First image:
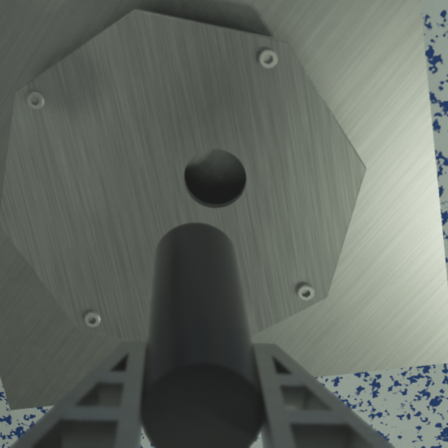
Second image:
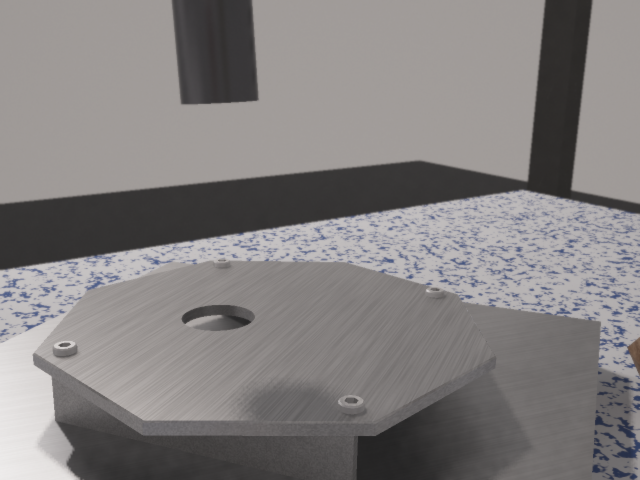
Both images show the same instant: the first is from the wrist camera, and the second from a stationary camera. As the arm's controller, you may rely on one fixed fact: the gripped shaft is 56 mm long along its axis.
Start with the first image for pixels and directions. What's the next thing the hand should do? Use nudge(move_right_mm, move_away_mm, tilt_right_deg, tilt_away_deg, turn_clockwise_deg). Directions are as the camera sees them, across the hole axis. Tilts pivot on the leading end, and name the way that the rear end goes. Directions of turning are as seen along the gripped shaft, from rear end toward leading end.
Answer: nudge(2.9, 0.8, -5, 0, 0)
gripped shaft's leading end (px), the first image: (195, 260)
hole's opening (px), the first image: (214, 178)
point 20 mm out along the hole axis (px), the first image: (212, 201)
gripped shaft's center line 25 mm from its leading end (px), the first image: (197, 315)
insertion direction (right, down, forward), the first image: [0.09, -0.28, 0.95]
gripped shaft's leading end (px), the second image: (220, 102)
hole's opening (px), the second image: (218, 317)
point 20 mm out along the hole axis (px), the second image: (217, 252)
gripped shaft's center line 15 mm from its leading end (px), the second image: (215, 44)
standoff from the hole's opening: 63 mm
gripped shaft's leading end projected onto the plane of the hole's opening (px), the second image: (223, 320)
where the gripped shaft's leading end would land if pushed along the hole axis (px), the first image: (206, 175)
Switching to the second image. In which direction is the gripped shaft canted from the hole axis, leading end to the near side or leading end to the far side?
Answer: near side
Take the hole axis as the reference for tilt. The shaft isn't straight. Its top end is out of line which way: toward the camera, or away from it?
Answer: away
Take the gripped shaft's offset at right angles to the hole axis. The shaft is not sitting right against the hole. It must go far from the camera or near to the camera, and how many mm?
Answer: Far from the camera, by 3 mm.
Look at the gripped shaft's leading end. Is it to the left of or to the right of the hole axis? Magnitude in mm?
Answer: 1 mm right
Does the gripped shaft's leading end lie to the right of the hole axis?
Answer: yes
